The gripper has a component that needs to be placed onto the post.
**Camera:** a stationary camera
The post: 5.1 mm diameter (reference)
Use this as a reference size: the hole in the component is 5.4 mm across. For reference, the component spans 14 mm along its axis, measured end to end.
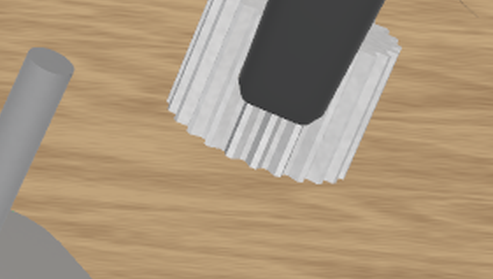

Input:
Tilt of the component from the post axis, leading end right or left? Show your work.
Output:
Leading end at (256, 136)
10 mm back along its center line: (293, 49)
If it were straight, that would be at (297, 55)
The difference has a component of 6.0 px left
At about 9.91 px/mm, that's 6.0 / 9.91 = 0.6 mm
Its tail end leans asin(0.6 / 10) = 3° that way, so its leading end points right
=> Right

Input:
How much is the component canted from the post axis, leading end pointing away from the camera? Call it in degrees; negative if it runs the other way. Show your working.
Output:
Leading end at (256, 136)
10 mm back along its center line: (293, 49)
If it were straight, that would be at (297, 55)
The difference has a component of 4.5 px away from the camera
At about 3.76 px/mm, that's 4.5 / 3.76 = 1.2 mm
Its tail end leans asin(1.2 / 10) = 7° that way, so its leading end points toward the camera
=> -7

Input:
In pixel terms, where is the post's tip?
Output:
(51, 61)

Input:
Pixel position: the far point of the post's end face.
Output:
(56, 52)

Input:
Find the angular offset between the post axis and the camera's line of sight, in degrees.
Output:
65°

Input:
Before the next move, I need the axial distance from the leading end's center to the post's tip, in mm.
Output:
1.8 mm

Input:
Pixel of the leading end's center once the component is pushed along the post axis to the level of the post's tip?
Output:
(249, 150)

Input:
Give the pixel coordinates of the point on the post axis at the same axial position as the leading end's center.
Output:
(57, 46)

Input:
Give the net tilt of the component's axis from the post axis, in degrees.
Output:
8°
